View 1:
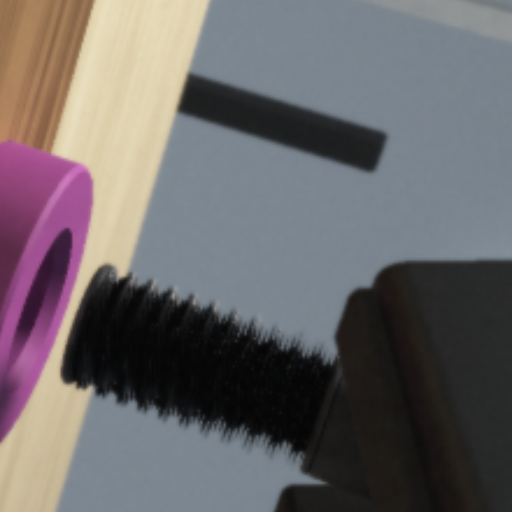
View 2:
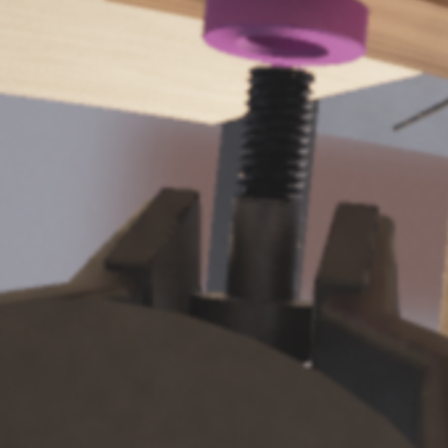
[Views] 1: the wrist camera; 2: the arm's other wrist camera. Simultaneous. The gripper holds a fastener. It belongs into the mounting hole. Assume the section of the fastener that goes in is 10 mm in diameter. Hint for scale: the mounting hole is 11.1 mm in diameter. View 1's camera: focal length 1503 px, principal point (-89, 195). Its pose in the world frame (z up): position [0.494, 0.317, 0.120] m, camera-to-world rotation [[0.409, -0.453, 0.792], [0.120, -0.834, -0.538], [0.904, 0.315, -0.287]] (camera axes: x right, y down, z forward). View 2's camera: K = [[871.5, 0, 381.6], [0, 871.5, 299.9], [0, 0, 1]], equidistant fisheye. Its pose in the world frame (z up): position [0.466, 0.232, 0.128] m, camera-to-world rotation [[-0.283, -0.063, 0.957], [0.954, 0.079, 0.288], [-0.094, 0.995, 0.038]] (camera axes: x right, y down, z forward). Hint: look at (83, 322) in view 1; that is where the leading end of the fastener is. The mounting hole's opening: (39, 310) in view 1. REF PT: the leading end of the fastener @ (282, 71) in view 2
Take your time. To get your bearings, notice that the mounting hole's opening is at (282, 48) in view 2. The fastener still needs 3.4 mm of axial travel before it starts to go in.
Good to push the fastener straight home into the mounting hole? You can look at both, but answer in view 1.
Yes. It's lined up and straight, so push it straight in.
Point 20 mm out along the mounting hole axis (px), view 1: (298, 404)
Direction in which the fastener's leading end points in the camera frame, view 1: [-0.90, -0.31, 0.29]
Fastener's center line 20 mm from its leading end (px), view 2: (267, 214)
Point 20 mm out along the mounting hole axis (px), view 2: (267, 189)
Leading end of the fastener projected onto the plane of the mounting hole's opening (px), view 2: (284, 48)
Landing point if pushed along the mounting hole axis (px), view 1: (40, 307)
